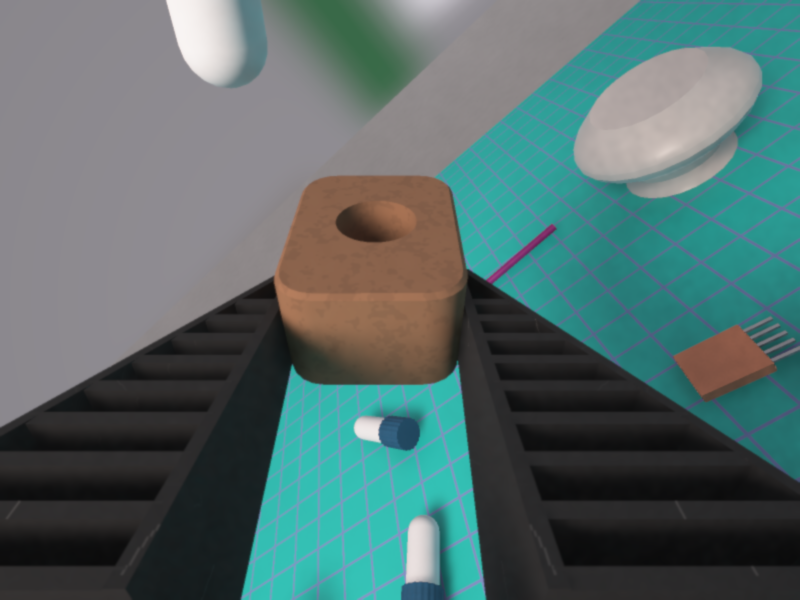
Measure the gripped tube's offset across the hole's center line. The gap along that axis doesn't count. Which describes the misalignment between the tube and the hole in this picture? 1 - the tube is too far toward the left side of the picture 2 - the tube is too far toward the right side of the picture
1
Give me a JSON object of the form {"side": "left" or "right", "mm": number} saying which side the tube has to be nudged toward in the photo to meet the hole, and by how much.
{"side": "right", "mm": 21.5}
